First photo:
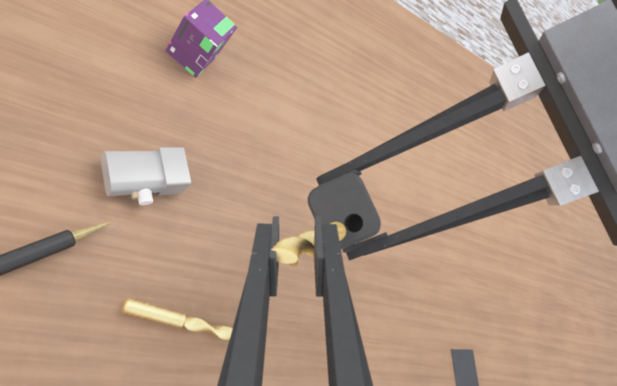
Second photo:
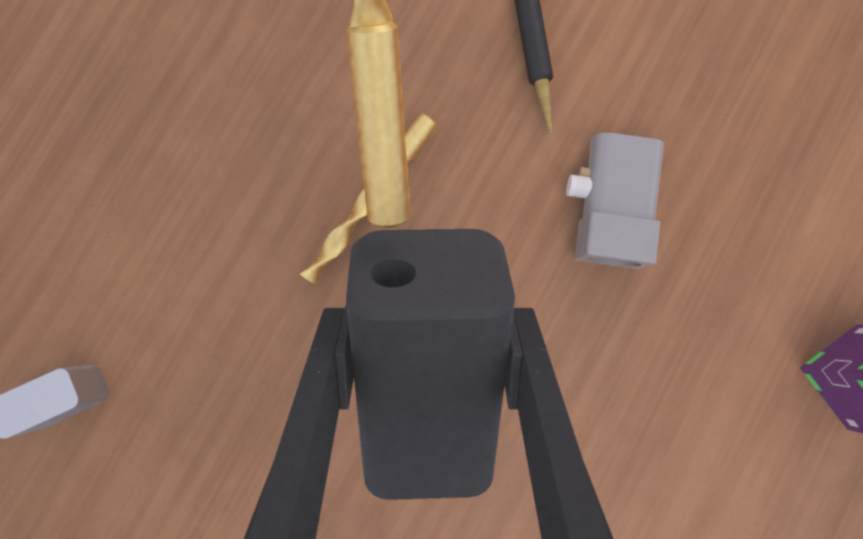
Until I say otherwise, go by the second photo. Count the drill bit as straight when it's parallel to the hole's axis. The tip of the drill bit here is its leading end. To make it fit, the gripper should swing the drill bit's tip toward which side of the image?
Left
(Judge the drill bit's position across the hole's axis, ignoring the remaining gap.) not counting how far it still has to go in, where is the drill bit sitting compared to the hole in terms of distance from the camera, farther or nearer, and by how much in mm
farther, 8.5 mm
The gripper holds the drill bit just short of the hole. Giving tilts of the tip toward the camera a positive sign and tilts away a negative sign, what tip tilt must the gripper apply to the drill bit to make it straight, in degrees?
-7°
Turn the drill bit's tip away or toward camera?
away
